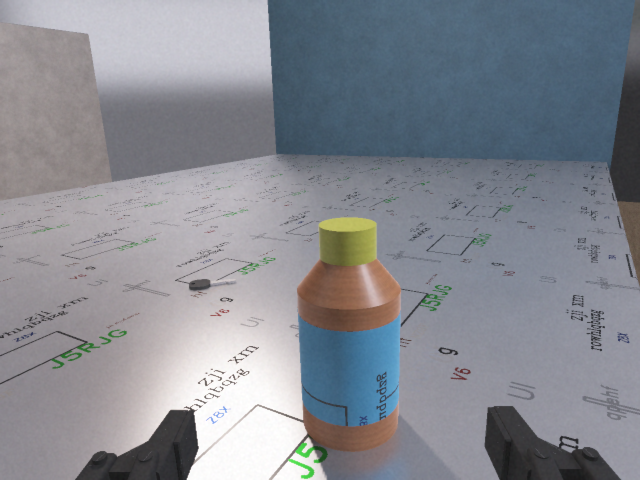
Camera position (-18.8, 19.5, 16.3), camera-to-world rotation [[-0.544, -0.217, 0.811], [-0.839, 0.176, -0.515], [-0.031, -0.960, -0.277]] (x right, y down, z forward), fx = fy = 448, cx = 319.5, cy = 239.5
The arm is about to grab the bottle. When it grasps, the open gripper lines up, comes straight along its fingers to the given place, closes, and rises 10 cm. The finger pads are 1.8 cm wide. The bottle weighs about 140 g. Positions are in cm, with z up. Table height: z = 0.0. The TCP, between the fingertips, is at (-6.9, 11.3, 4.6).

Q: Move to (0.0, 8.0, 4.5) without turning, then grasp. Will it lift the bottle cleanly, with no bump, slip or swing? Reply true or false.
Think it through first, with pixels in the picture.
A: Open fingertips: (215, 337) and (417, 334)
Their height above the table: 4.5 cm
Way in: clear.
The fingers overlap it by 3.5 cm from their tips.
Width at the pads: 5.1 cm
Once gripped, the pads press on it head-on.
Weight: about 140 g
Center of mass: (349, 341)
The pads can hold that.
Answer: true

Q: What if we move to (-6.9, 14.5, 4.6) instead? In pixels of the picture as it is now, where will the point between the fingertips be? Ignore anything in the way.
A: (263, 464)

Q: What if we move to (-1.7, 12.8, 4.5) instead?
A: (248, 380)

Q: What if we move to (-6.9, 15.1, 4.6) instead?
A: (248, 471)

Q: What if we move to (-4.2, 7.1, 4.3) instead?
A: (378, 369)

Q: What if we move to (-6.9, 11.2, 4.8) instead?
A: (340, 424)

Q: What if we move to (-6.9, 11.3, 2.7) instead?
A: (340, 470)
